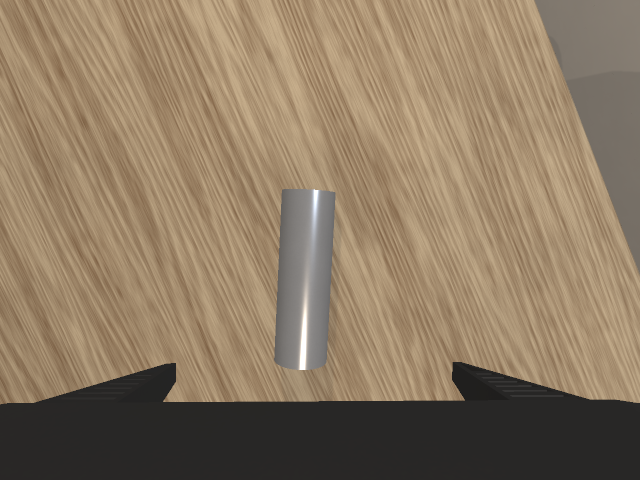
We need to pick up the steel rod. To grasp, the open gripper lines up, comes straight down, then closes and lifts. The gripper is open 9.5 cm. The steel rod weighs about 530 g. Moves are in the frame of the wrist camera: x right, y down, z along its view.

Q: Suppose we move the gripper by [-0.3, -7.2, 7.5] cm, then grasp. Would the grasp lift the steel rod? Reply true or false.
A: false

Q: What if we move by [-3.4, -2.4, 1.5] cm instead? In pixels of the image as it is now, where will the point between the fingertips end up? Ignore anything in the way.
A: [226, 296]

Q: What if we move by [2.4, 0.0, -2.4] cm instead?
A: [400, 401]

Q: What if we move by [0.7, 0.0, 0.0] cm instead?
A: [335, 371]

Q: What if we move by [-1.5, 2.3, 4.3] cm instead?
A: [283, 388]

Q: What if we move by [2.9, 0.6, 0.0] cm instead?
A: [400, 387]

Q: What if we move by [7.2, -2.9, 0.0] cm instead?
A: [523, 285]

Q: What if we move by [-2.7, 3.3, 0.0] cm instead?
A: [236, 467]

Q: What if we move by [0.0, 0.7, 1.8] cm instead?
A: [315, 373]
